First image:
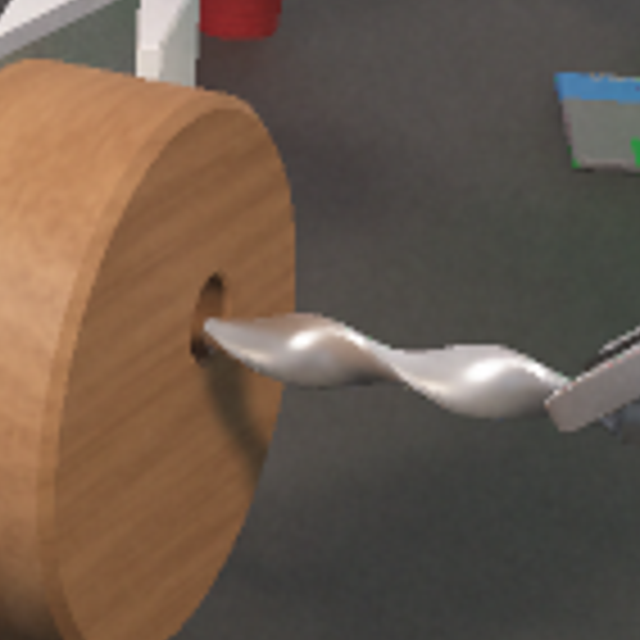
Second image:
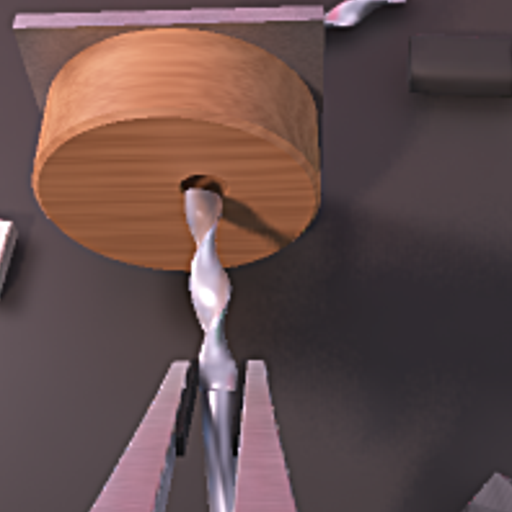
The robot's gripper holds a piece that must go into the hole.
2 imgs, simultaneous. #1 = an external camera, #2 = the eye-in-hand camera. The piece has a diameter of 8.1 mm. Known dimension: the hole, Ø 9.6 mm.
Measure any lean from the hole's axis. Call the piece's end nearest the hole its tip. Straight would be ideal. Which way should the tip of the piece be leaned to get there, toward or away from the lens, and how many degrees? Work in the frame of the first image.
Away from the lens, 6°

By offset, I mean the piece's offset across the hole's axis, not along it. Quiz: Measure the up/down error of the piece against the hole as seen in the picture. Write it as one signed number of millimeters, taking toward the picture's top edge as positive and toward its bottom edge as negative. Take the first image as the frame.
-1.6 mm

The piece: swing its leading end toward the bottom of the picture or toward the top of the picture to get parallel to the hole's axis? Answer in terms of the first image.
Up

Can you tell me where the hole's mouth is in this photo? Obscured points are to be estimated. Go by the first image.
(211, 319)

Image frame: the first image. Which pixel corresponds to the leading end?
(212, 334)

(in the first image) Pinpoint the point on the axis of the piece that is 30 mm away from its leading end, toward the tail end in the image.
(476, 380)

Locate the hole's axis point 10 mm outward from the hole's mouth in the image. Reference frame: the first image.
(294, 337)

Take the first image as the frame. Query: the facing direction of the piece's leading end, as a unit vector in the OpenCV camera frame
[-0.94, -0.19, 0.28]

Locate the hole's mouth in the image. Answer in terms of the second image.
(204, 188)

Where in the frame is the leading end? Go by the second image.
(202, 194)

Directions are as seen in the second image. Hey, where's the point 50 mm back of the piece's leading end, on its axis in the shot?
(222, 411)

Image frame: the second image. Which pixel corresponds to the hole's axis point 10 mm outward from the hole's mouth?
(202, 227)

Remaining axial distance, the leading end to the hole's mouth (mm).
0.5 mm

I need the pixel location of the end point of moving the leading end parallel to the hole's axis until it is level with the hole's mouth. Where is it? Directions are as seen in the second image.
(202, 192)

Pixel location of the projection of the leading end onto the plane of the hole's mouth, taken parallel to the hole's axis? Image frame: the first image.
(208, 333)
